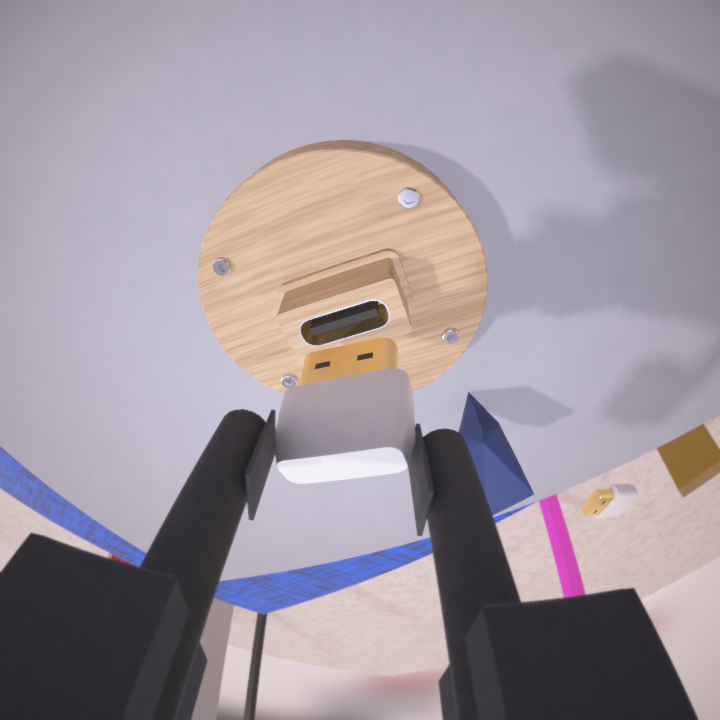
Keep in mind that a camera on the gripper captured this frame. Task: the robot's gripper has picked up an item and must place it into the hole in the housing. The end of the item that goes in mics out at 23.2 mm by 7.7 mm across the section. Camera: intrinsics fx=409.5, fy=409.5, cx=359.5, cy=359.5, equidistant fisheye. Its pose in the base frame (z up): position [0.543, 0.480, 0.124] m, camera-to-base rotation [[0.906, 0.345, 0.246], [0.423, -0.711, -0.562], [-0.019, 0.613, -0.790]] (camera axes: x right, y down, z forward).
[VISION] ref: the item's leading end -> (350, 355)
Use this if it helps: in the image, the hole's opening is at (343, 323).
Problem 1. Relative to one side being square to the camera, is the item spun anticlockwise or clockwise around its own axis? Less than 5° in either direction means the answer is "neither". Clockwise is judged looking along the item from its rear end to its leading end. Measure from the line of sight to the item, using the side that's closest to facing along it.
Anticlockwise

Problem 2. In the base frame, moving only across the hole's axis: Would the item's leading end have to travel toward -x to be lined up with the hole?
Yes

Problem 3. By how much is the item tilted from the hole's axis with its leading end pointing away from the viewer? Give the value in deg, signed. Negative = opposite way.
-5

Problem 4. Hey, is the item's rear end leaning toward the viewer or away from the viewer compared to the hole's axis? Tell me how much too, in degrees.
Away, 5°

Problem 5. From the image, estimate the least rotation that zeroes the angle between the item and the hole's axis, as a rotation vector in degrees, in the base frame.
[-5, -1, 0]

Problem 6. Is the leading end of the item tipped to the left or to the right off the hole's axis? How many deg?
Right, 1°

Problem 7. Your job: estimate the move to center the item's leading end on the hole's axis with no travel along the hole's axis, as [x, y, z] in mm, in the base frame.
[-2.8, 0.9, 0.0]

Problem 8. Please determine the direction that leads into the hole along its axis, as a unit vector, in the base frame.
[0.00, 0.00, -1.00]

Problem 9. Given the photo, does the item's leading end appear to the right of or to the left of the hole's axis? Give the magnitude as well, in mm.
Right, 2.3 mm

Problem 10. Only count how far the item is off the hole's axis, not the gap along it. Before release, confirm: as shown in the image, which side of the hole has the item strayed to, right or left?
Right

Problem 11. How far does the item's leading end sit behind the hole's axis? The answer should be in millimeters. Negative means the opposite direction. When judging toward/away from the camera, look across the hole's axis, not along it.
1.8

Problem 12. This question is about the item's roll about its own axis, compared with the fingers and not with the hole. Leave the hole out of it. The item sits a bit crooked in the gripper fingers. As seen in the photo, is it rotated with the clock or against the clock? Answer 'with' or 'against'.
against
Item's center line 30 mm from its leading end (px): (341, 461)
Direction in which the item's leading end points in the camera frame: [0.05, -0.68, 0.73]
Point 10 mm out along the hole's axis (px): (341, 346)
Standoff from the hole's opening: 11.2 mm
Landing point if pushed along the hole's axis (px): (352, 330)
